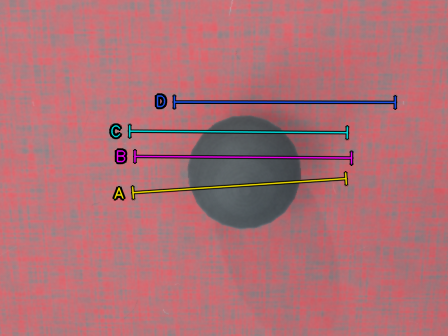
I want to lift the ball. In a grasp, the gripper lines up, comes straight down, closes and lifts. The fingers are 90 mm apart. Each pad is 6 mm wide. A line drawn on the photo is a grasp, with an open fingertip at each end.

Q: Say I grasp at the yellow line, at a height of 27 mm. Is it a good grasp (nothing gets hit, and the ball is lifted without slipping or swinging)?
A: Yes.
